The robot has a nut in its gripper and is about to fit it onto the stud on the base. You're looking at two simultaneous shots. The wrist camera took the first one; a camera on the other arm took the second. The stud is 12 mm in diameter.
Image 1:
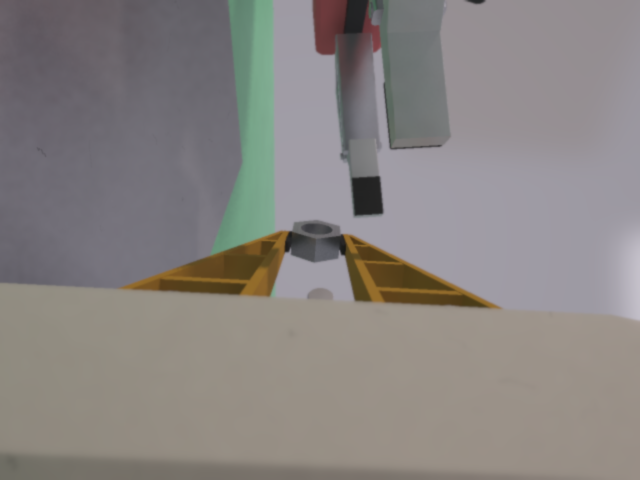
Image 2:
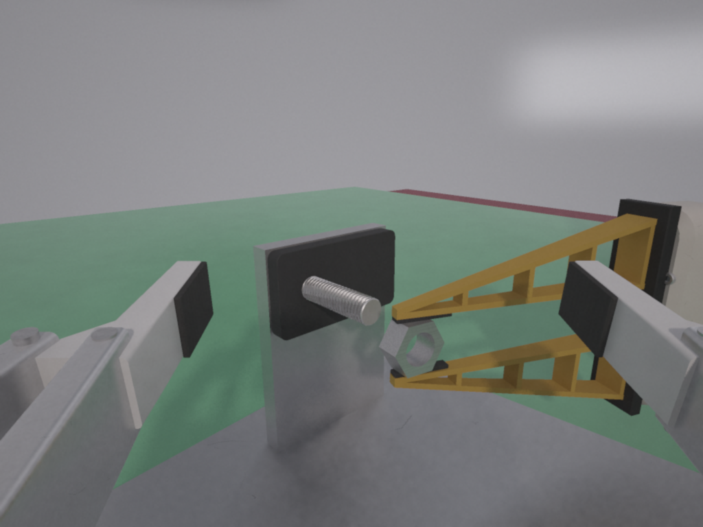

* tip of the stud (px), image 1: (320, 296)
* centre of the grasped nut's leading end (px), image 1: (314, 251)
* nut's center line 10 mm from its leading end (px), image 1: (316, 229)
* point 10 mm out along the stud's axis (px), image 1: (322, 278)
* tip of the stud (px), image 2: (371, 312)
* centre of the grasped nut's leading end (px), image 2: (403, 339)
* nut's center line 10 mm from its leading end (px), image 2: (420, 349)
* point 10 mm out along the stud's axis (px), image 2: (389, 319)
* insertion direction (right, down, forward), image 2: [-0.66, -0.21, 0.72]
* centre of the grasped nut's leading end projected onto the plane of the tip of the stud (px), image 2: (364, 323)
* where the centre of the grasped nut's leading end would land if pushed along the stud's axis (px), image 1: (312, 289)
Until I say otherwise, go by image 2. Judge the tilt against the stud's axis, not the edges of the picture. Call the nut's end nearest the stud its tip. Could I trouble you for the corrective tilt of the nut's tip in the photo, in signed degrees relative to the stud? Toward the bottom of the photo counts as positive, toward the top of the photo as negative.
+4°
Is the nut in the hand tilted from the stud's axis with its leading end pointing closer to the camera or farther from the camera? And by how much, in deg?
10° farther
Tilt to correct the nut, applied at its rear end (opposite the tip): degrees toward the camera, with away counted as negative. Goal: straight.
-10°
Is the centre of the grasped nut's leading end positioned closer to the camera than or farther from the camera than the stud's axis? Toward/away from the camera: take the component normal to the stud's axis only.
closer
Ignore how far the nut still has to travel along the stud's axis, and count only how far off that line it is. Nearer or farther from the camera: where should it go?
farther
